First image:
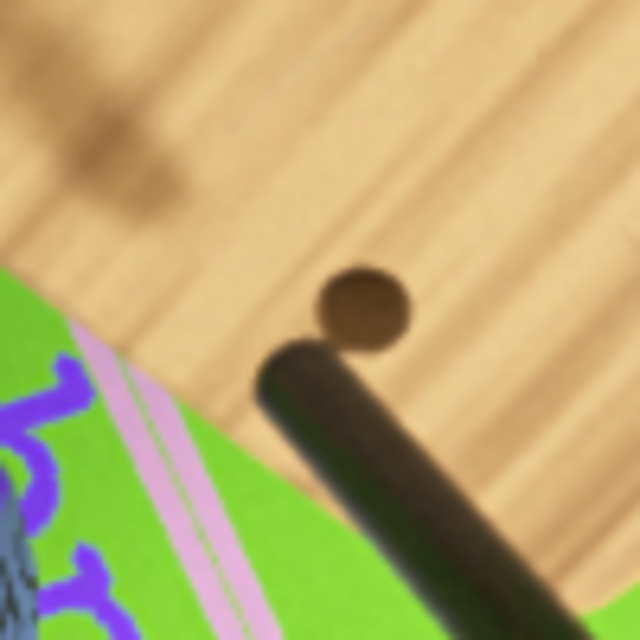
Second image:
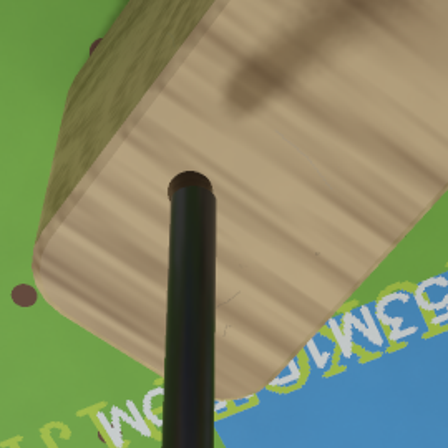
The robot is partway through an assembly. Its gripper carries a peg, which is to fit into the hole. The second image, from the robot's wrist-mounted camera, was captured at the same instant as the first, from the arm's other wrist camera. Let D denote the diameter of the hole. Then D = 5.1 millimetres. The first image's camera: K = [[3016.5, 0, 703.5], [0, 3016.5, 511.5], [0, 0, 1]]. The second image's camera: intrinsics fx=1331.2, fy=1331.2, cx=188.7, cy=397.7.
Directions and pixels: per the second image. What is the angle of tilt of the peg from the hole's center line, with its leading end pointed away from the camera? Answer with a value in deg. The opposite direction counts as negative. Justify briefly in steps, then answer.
If it were straight, the peg would be seen about 25° from end-on
It's seen about 47° from end-on
Its tail end leans 47 - 25 = 22° farther from the camera, so its leading end points closer to the camera
Final answer: -22

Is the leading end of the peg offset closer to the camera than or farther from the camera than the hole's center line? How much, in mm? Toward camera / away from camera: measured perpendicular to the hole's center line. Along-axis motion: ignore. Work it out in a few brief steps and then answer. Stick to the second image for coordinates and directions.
The second image: leading end at [193, 199], hole at [190, 192]
The first image: leading end at [296, 379], hole at [363, 311]
Let g be the gap along the axis, d the offset away from the second image's camera, and s the offset to the right in the second image
s ≈ 0.4 mm
In the second image it looks 0.8 mm out along the axis: 0.41 g + 0.91 d = 0.8
In the first image it looks -3.3 mm across the axis (right is positive): 0.99 d + 0.11 s = -3.3
Solving: g = 9.4 mm, d = -3.4 mm
Final answer: 3.4 mm closer

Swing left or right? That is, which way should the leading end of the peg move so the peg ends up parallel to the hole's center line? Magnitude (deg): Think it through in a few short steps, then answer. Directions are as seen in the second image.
Leading end at [193, 199]
20 mm back along its center line: [189, 354]
If it were straight, that would be at [194, 292]
The difference has a component of 4.3 px left
At about 10.71 px/mm, that's 4.3 / 10.71 = 0.4 mm
Its tail end leans asin(0.4 / 20) = 1° that way, so its leading end points right
Final answer: 1° left
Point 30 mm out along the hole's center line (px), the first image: [374, 598]
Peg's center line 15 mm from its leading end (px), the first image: [424, 526]
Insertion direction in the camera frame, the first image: [-0.11, -0.46, 0.88]
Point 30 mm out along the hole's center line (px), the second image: [190, 327]
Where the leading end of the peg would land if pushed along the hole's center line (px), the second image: [193, 163]
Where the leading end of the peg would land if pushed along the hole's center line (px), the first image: [297, 300]

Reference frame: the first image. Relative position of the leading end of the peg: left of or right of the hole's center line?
Left

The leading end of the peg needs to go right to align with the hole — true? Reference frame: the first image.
Yes

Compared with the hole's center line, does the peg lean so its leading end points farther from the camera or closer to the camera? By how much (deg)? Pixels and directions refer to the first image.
3° closer

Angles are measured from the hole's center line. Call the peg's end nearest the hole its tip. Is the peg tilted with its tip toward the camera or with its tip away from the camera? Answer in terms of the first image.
It's tilted 3° with its tip toward the camera.
